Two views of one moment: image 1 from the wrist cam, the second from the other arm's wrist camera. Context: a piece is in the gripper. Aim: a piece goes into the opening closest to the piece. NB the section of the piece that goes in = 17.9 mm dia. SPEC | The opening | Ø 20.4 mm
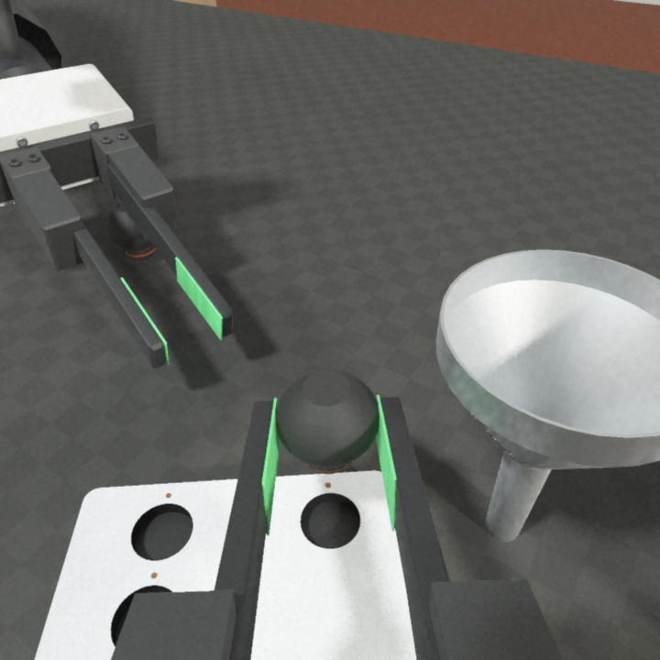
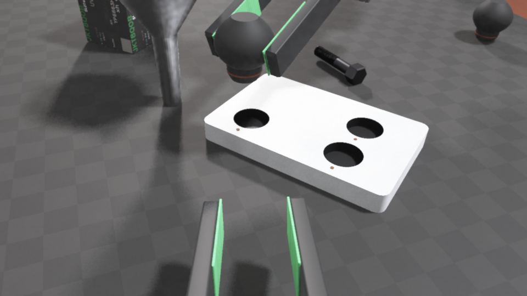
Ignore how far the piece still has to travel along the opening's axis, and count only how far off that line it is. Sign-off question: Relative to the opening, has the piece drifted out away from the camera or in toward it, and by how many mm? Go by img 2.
In toward the camera, 5 mm
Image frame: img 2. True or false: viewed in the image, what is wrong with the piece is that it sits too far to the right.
False
